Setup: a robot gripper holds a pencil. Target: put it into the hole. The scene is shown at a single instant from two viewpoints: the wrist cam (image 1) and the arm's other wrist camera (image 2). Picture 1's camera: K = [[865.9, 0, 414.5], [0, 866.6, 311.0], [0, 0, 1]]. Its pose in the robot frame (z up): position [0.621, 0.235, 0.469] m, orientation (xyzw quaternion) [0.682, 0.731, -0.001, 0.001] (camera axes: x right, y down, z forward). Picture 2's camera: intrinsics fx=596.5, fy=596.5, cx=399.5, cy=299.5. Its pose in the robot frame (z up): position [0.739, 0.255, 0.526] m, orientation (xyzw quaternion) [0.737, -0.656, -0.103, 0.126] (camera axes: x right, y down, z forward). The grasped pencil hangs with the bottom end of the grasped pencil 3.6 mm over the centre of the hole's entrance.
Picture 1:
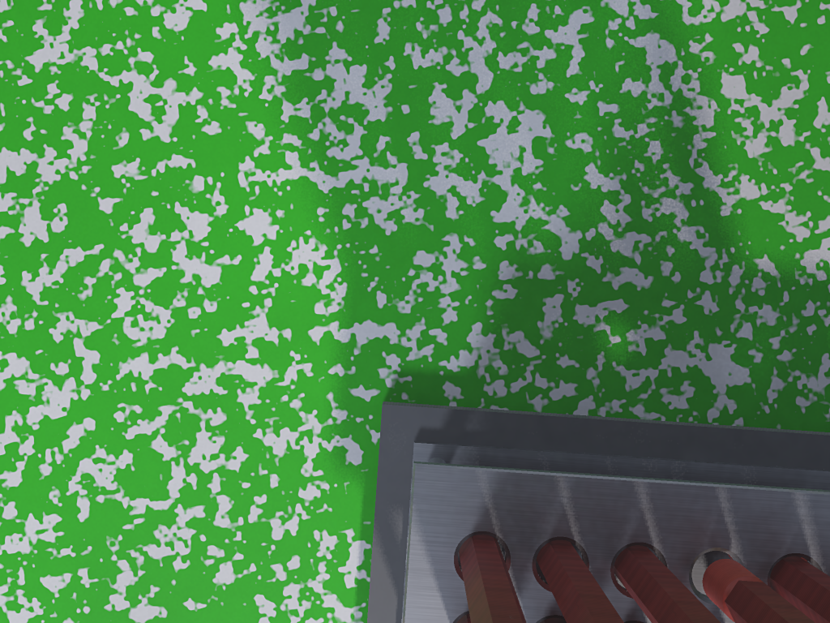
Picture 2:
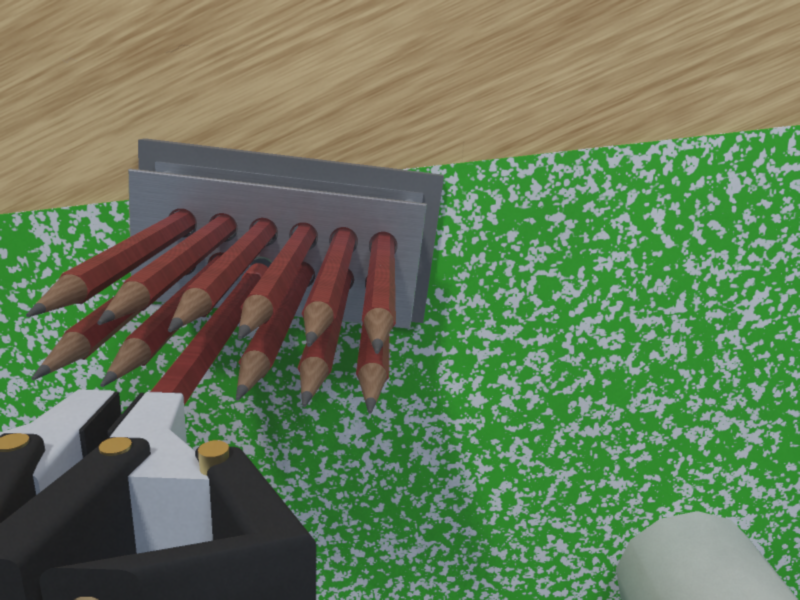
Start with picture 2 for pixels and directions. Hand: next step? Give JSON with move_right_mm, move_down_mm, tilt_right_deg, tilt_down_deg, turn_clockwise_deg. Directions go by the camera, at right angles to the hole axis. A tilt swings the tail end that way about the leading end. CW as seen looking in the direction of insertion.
{"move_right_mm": 0.0, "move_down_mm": -0.3, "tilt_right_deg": 0, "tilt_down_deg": 0, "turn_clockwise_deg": 0}
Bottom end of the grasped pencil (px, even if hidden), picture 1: [723, 580]
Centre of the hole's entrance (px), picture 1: [717, 576]
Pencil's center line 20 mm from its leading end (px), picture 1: [765, 616]
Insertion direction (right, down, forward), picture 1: [0.00, 0.00, 1.00]
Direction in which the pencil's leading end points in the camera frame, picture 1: [0.00, 0.00, 1.00]
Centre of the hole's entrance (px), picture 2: [261, 270]
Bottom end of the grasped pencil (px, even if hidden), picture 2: [259, 273]
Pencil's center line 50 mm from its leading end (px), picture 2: [226, 318]
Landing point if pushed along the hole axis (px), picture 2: [261, 271]
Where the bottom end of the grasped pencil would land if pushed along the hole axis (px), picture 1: [717, 574]
